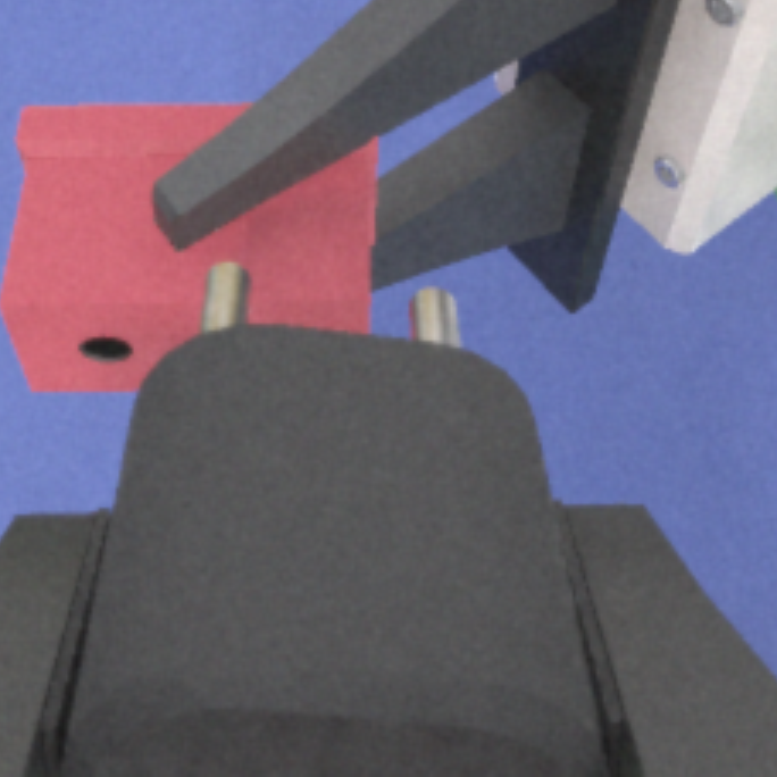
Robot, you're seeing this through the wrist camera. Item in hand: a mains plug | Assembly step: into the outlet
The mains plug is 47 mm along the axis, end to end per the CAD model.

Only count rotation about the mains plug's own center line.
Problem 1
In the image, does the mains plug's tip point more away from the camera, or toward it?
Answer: away

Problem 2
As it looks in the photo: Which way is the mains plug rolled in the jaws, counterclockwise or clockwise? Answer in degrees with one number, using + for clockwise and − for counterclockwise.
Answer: +9
